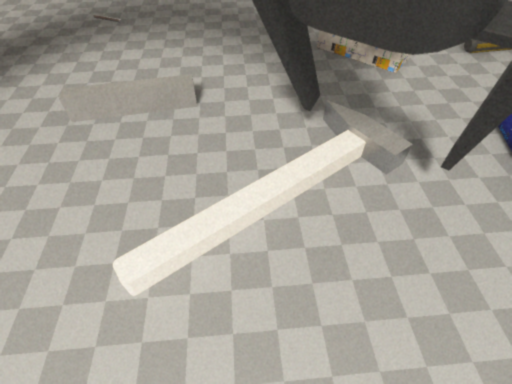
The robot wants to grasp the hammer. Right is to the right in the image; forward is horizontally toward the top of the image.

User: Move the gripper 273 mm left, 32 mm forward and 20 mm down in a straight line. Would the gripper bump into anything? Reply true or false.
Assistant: true
